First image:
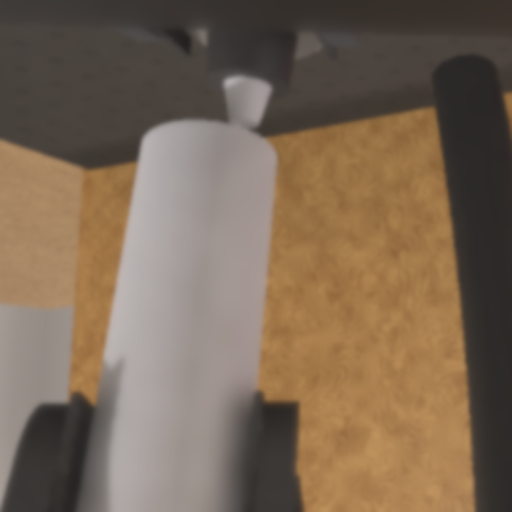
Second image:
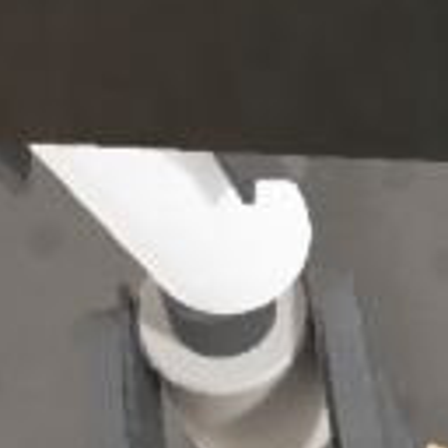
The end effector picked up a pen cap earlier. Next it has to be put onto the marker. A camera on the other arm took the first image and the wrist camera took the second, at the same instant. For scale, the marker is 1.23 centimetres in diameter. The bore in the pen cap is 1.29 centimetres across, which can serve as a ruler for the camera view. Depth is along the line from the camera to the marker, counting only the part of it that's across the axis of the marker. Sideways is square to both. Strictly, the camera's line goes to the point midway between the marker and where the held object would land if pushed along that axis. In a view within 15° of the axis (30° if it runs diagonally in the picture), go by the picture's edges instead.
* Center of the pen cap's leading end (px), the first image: (211, 151)
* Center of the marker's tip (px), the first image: (244, 123)
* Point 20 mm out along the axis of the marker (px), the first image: (228, 269)
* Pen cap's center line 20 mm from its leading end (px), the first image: (192, 295)
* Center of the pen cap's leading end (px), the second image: (227, 234)
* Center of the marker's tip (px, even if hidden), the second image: (199, 253)
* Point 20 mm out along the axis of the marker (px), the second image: (158, 151)
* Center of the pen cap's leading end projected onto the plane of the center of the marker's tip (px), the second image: (235, 254)
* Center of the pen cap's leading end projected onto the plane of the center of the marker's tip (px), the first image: (215, 120)
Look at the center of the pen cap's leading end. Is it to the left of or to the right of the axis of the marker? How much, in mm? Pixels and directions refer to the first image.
3.7 mm left
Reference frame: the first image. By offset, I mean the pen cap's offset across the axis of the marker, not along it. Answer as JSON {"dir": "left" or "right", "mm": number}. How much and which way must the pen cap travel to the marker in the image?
{"dir": "right", "mm": 3.7}
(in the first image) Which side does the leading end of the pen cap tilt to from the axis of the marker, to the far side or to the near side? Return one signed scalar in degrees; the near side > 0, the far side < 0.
-11.5
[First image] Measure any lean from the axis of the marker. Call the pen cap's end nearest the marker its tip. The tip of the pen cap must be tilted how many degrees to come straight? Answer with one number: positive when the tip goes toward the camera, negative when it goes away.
+11.5°
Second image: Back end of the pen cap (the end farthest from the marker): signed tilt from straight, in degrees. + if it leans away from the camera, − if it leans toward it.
-10.2°
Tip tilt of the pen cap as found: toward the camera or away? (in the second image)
As found, the tip is tilted 10.2° away from the camera.
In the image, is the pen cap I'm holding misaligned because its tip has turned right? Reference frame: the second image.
Yes
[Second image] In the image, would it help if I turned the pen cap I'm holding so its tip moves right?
No
